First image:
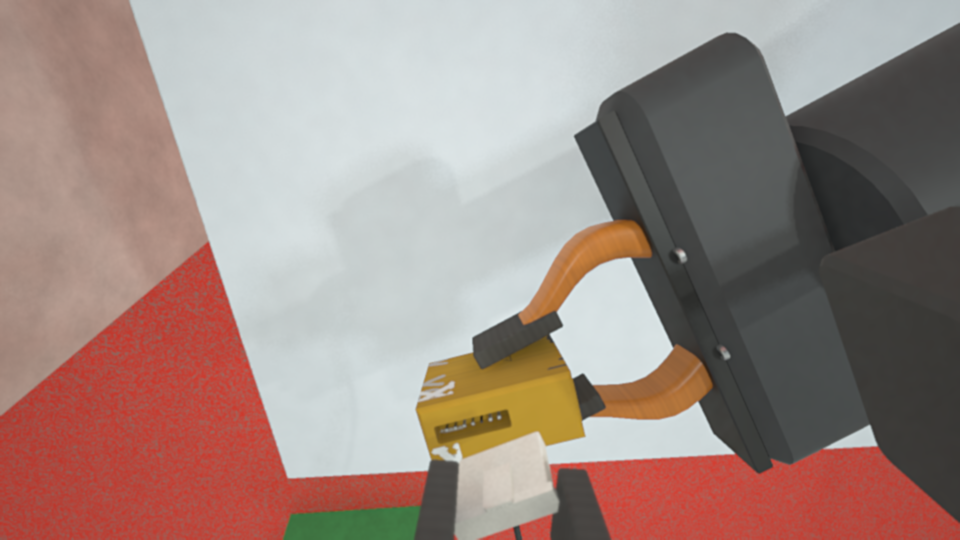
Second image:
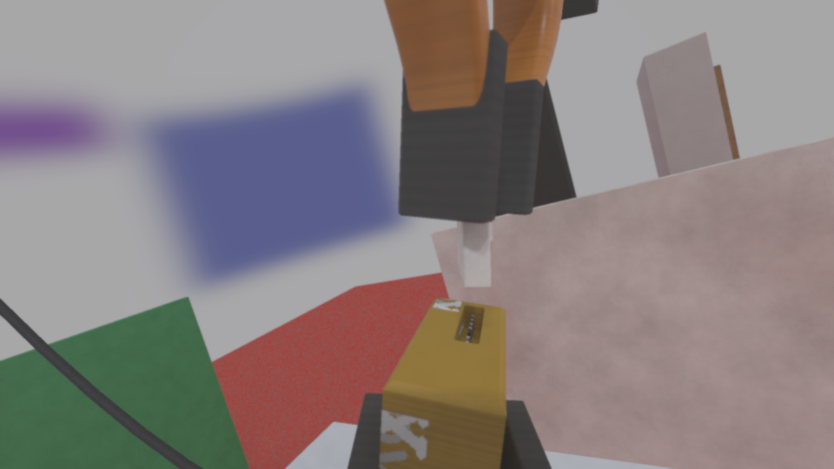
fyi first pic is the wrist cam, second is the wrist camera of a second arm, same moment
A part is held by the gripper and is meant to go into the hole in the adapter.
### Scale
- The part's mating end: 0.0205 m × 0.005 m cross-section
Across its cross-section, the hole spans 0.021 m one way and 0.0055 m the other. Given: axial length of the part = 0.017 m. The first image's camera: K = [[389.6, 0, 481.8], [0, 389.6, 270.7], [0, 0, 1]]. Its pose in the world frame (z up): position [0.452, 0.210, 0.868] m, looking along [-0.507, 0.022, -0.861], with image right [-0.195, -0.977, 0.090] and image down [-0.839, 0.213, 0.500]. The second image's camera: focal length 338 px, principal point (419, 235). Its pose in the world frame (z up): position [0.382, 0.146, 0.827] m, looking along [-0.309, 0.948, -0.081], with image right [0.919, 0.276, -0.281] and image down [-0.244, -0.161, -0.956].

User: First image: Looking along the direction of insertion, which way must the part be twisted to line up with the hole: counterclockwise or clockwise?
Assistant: clockwise
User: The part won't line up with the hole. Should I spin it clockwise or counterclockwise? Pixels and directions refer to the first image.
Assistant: Spin it 10° clockwise.
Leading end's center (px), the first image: (502, 453)
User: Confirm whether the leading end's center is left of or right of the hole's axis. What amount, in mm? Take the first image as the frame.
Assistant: Right, 7 mm
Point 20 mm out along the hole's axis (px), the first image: (472, 477)
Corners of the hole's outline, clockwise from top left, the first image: (433, 427), (507, 408), (512, 426), (438, 444)
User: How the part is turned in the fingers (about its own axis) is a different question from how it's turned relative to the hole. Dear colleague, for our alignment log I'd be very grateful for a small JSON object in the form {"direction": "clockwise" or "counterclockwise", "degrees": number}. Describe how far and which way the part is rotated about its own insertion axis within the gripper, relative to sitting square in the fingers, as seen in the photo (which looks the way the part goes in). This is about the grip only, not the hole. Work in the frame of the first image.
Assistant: {"direction": "counterclockwise", "degrees": 29}
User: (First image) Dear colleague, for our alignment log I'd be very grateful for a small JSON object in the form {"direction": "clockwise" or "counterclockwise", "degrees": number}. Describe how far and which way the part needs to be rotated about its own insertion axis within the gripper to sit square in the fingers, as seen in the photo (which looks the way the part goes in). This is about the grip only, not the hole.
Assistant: {"direction": "clockwise", "degrees": 29}
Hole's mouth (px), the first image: (472, 426)
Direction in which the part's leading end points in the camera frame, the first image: [0.00, -0.30, 0.95]
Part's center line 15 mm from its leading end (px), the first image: (505, 508)
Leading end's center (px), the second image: (472, 275)
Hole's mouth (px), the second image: (470, 322)
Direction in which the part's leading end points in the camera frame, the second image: [0.05, 0.99, 0.11]
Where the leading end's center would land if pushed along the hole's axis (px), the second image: (467, 335)
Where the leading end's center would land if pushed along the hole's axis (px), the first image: (498, 421)
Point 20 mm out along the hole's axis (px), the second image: (478, 241)
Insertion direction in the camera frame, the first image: [-0.02, -0.17, 0.99]
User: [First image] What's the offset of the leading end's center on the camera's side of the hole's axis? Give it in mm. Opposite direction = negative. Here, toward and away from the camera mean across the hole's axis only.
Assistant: 1
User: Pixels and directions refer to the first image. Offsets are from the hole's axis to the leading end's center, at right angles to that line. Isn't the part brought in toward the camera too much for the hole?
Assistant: Yes
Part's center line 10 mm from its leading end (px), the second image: (471, 229)
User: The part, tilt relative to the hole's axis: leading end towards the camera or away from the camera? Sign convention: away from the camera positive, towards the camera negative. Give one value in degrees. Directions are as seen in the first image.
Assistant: -8
